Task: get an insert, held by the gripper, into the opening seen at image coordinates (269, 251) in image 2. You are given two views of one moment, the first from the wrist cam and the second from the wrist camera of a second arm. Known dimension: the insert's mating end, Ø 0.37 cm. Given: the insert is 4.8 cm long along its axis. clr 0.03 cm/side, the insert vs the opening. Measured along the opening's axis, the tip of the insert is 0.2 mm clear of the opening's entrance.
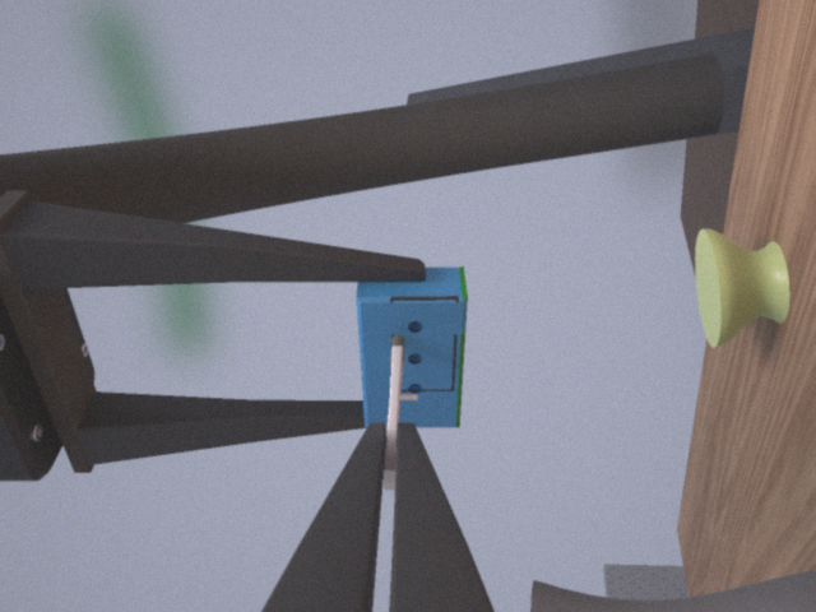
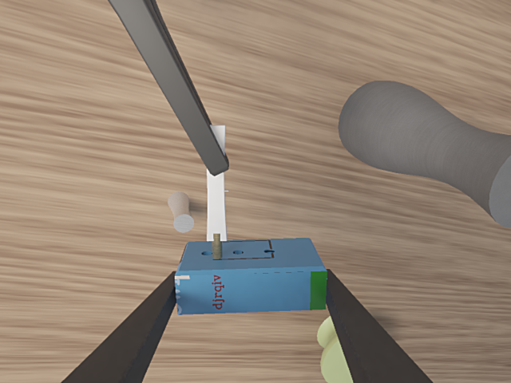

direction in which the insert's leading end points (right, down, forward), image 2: [0.00, 0.96, 0.26]
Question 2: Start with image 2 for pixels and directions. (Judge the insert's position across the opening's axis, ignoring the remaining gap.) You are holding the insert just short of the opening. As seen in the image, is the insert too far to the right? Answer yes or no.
No
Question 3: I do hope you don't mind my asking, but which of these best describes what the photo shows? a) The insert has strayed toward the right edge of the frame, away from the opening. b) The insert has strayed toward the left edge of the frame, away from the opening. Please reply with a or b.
b
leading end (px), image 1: (398, 339)
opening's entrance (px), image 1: (415, 388)
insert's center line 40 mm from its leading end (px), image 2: (215, 149)
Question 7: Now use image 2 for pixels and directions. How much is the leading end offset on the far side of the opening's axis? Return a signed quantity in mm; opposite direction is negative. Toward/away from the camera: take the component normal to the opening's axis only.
-4.7
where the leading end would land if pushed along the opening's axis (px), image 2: (217, 257)
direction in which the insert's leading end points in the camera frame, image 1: [0.04, -0.61, 0.79]
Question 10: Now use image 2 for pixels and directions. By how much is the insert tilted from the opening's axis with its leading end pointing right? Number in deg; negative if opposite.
-1
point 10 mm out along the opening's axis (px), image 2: (269, 226)
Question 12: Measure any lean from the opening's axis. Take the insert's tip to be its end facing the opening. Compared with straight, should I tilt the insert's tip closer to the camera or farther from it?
Closer to the camera.
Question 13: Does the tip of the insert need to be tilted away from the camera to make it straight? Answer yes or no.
no
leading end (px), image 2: (217, 257)
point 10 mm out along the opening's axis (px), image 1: (415, 412)
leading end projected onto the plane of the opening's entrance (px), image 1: (398, 338)
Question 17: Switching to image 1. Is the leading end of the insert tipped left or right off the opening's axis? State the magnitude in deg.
right, 2°
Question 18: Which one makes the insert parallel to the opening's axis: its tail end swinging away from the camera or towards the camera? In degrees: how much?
towards, 1°
